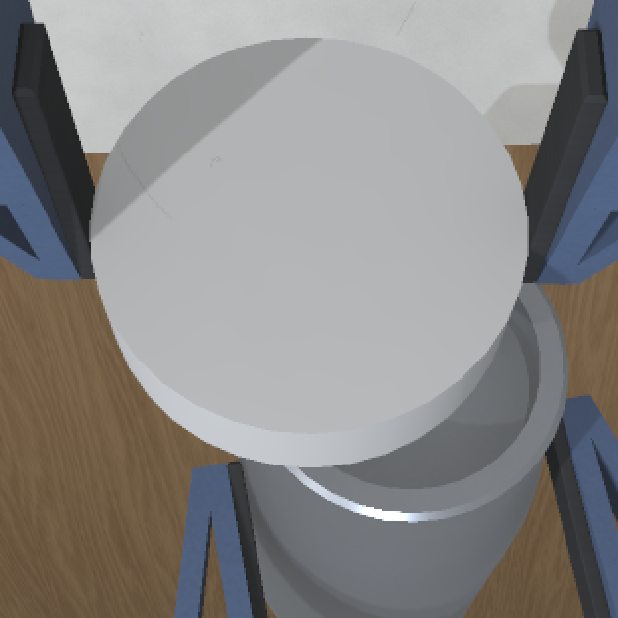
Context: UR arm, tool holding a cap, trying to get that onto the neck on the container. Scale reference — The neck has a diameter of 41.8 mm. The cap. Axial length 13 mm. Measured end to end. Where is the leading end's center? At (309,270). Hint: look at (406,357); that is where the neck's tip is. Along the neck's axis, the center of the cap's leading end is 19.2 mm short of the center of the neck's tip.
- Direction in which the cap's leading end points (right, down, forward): [-0.02, 0.42, 0.91]
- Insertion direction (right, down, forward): [-0.02, 0.42, 0.91]
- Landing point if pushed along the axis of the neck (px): (308,330)
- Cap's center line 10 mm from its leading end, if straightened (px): (309,233)

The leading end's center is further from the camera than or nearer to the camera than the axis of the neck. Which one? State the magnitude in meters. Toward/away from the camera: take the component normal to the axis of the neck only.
0.0023 m further

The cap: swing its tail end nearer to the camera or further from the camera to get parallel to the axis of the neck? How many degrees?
0°
